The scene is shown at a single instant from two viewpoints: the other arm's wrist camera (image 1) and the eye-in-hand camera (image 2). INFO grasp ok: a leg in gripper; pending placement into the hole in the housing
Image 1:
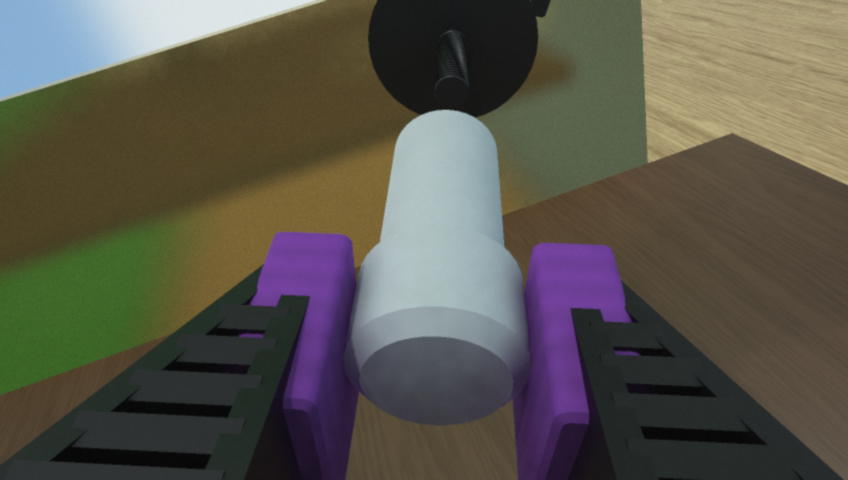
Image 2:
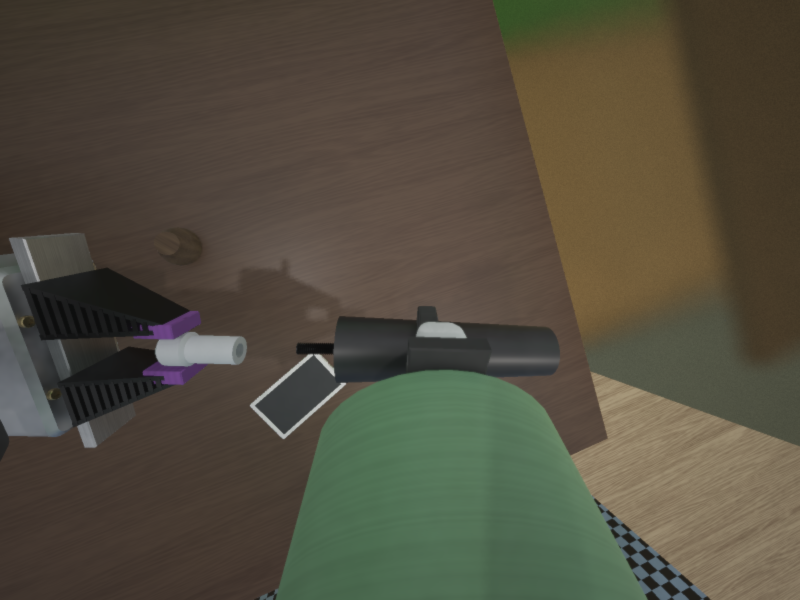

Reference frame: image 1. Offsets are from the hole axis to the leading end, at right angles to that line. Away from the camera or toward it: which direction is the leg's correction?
Toward the camera.
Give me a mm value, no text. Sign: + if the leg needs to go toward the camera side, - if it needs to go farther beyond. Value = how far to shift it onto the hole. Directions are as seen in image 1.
4.6
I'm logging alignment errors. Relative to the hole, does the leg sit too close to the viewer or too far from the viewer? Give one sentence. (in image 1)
It sits too far from the viewer.
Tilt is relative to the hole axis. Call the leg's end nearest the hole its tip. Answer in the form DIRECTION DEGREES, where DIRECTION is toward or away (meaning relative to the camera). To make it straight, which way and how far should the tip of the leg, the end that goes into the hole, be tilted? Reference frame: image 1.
away 2.0
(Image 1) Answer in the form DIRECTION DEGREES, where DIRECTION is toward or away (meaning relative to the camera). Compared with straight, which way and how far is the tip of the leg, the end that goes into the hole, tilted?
toward 2.0
